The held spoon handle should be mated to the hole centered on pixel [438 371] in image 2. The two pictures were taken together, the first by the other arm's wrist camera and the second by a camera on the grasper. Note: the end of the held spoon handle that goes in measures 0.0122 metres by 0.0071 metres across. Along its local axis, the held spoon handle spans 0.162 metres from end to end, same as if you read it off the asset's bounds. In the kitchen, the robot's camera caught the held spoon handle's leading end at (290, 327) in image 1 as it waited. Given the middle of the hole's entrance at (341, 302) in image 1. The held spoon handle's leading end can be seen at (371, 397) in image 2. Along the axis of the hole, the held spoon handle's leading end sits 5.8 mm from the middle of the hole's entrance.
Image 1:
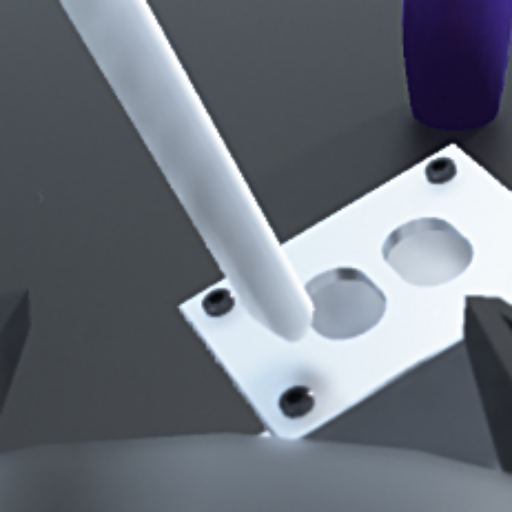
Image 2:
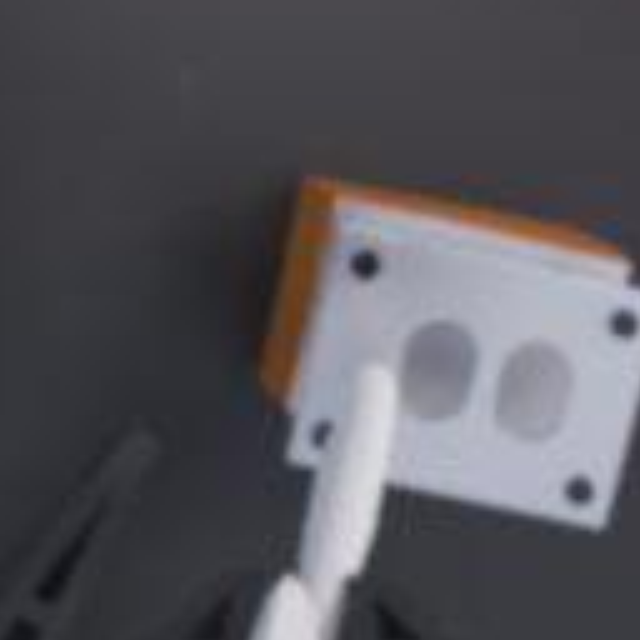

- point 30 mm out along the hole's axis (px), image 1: (280, 150)
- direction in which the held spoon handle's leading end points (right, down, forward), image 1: [0.36, 0.60, 0.72]
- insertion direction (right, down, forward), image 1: [0.30, 0.64, 0.71]
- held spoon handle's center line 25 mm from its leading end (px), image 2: (362, 433)
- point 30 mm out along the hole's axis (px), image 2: (451, 414)
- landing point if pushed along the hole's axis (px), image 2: (370, 389)
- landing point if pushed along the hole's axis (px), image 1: (301, 353)
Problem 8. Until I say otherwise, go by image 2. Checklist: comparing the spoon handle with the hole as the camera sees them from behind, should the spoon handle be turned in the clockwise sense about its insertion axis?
Yes
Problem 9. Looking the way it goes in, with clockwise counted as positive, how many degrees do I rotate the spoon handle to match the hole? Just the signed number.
+11
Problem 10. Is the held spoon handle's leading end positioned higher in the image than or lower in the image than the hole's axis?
lower
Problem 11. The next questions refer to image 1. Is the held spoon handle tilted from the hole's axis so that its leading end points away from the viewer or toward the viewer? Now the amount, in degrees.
away, 1 degree
